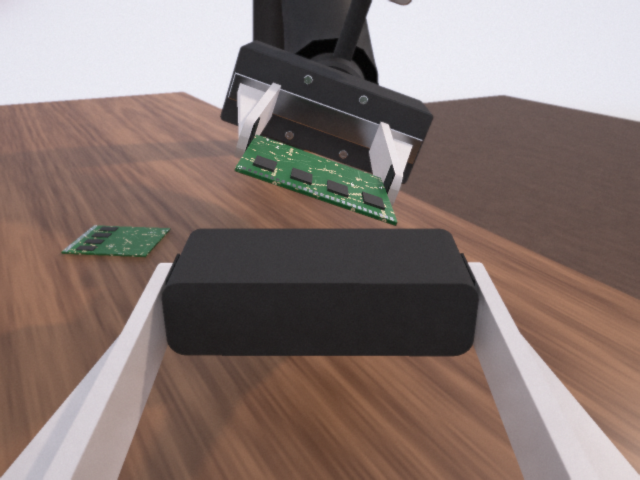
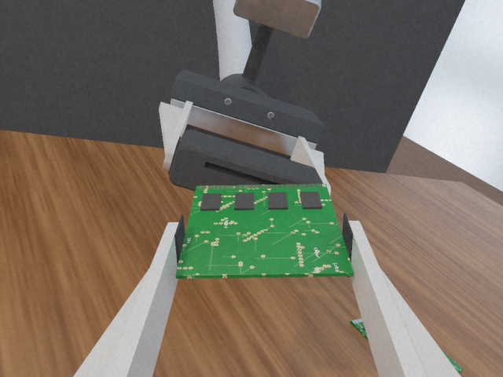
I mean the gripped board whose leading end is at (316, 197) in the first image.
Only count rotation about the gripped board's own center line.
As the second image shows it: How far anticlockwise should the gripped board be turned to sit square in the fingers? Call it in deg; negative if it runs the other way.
0
